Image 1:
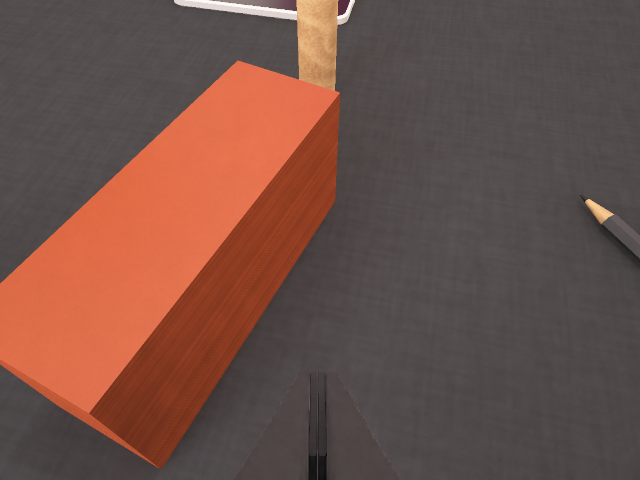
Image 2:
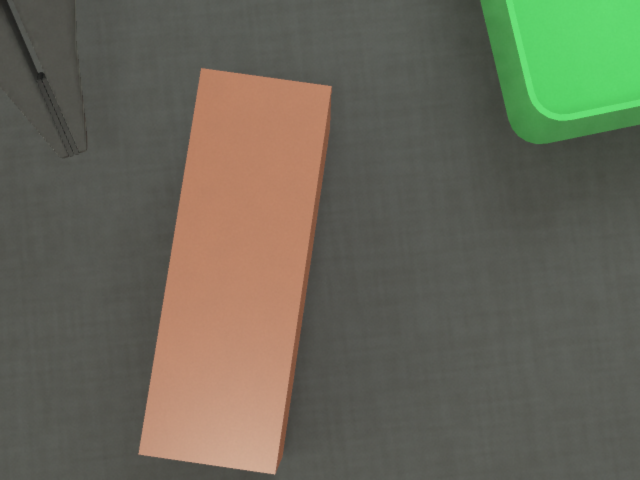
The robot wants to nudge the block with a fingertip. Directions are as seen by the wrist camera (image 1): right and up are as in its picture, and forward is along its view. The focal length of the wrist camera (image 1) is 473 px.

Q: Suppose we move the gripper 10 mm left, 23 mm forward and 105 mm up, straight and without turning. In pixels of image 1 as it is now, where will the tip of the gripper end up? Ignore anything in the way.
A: (291, 82)

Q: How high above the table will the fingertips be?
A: 106 mm

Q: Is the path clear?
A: Yes
